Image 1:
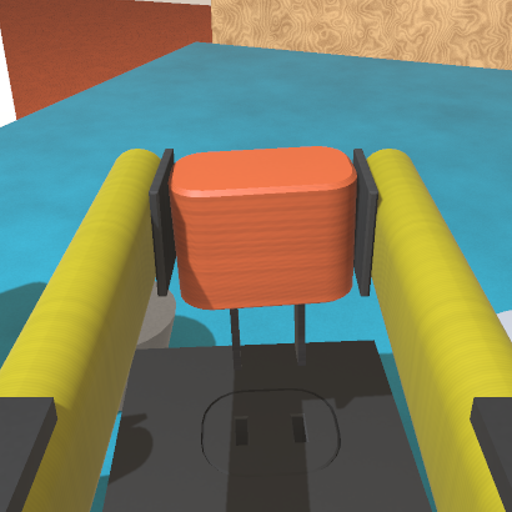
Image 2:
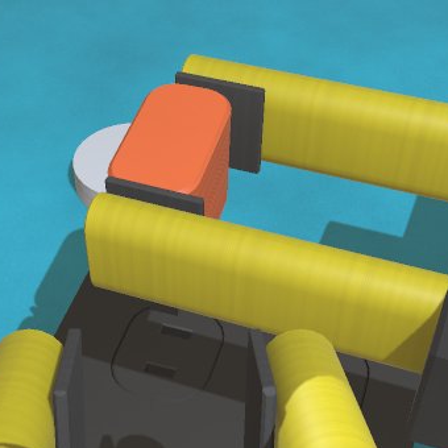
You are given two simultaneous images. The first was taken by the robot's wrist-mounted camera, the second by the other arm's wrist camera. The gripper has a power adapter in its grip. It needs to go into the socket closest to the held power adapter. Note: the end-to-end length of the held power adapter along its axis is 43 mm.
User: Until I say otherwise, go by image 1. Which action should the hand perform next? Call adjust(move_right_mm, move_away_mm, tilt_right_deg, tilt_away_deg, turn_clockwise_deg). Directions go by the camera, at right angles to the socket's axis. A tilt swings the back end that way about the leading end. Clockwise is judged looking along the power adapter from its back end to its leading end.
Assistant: adjust(0.4, 2.3, 2, 1, 0)
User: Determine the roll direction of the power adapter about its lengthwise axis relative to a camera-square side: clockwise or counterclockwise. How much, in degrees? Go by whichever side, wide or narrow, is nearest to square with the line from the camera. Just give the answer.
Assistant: counterclockwise, 3°
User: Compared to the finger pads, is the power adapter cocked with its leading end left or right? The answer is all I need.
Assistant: right
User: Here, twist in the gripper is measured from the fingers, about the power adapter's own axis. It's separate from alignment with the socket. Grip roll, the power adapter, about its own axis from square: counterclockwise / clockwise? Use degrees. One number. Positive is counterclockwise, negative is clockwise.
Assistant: 4
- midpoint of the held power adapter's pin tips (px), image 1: (268, 358)
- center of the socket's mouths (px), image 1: (270, 429)
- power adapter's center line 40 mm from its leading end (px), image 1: (262, 181)
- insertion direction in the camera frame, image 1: [0.00, 0.90, 0.43]
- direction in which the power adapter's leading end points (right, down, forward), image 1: [0.03, 0.89, 0.45]
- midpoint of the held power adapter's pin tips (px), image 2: (174, 290)
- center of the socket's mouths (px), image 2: (168, 350)
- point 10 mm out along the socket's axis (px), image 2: (166, 322)
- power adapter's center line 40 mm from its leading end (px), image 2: (171, 146)
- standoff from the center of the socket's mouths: 21.9 mm
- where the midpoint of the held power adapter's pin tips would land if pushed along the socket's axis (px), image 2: (176, 354)
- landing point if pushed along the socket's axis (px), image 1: (268, 437)
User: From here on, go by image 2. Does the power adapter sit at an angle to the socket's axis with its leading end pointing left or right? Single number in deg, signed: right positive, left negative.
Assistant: -1
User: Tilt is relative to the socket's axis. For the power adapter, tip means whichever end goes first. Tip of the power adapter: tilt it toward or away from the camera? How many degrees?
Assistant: Toward, 2°
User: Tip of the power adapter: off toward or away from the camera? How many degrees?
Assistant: Away, 2°
